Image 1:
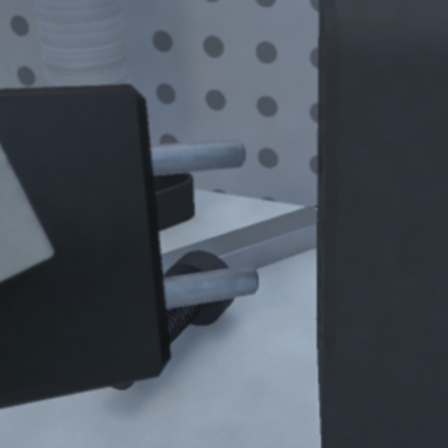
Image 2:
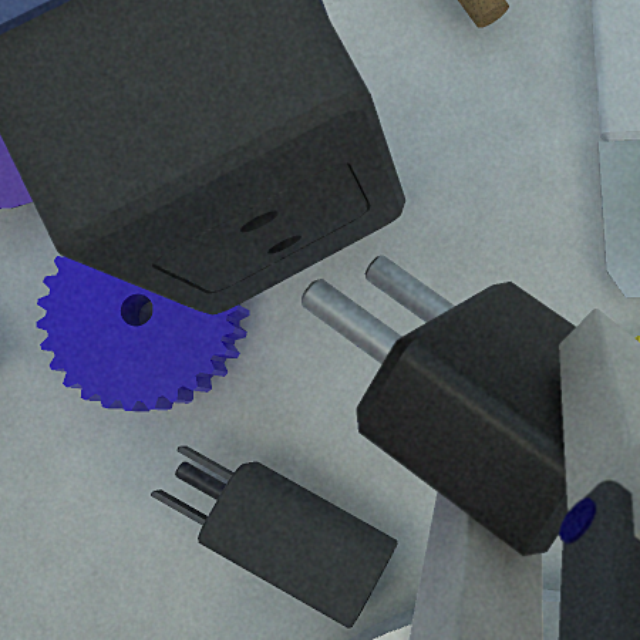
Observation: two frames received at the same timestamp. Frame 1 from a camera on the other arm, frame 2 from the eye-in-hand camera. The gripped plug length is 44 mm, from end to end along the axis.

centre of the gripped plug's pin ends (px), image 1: [247, 216]
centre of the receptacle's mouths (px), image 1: [320, 218]
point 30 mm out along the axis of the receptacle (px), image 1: [129, 219]
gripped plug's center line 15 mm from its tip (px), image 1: [150, 227]
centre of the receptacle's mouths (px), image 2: [272, 233]
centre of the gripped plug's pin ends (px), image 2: [342, 277]
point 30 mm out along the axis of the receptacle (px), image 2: [370, 420]
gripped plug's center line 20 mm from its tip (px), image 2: [458, 360]
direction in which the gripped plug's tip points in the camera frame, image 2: [-0.81, -0.55, 0.20]
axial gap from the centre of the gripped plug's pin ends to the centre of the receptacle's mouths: 0.0110 m
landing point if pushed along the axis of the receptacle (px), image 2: [306, 208]
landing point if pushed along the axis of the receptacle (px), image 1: [321, 215]
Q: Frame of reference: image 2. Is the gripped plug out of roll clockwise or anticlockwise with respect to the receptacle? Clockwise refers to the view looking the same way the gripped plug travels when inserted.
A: anticlockwise
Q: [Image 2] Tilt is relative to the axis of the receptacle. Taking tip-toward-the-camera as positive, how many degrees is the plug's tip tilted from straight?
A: -9 degrees
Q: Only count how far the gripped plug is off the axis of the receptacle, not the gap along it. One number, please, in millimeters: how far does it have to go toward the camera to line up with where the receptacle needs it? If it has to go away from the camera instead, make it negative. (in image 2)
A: -4.0 mm
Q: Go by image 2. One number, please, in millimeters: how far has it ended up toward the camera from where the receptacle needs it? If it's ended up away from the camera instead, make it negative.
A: +4.0 mm
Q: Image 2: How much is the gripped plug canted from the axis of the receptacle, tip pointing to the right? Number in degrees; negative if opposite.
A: -25
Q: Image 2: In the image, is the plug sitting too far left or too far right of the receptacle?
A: Right
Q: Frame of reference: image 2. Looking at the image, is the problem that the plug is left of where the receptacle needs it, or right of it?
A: It's right of it.
